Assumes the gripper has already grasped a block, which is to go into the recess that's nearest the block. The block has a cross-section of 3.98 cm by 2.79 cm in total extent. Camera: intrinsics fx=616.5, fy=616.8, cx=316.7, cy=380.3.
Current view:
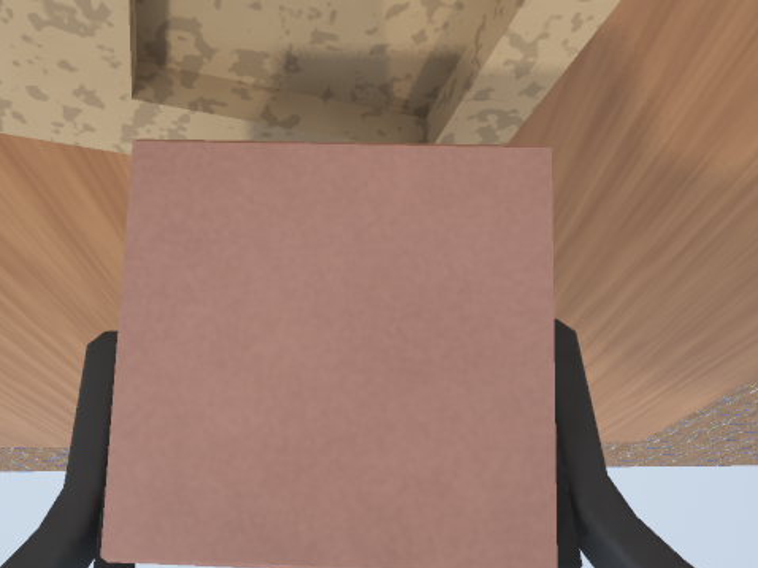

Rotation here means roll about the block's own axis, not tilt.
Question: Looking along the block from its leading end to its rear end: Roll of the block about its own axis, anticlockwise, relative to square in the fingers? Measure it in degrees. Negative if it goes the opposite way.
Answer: -1
